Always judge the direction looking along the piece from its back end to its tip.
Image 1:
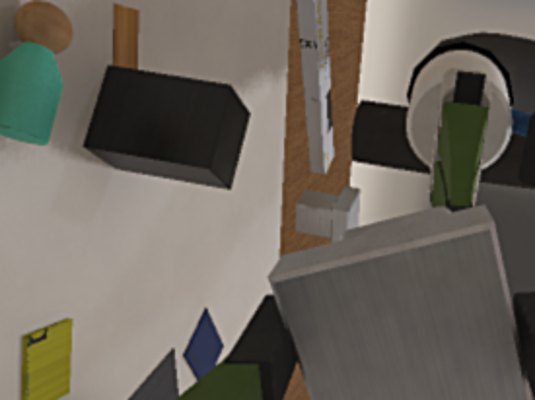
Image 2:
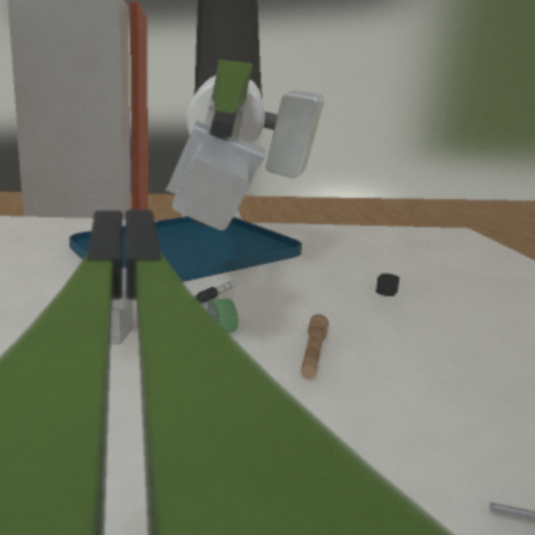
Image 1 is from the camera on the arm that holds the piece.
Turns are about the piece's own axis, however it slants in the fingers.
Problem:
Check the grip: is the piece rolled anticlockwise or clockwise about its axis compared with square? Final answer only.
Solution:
anticlockwise

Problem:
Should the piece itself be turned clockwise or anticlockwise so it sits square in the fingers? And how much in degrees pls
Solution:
14 degrees clockwise
